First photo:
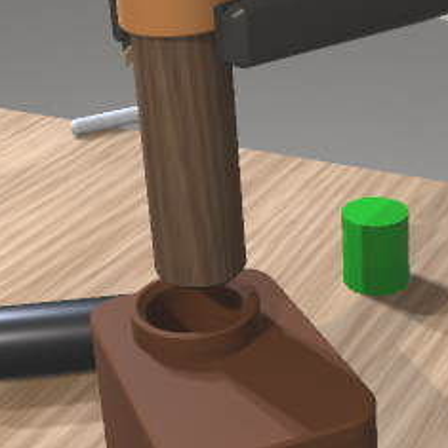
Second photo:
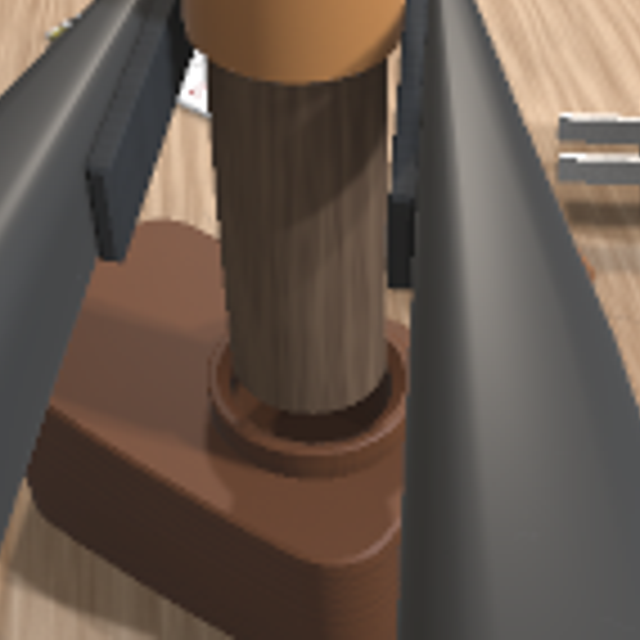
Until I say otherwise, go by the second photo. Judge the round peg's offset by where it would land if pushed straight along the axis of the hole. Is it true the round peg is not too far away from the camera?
Yes

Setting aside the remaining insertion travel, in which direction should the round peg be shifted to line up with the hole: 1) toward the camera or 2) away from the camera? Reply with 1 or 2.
2
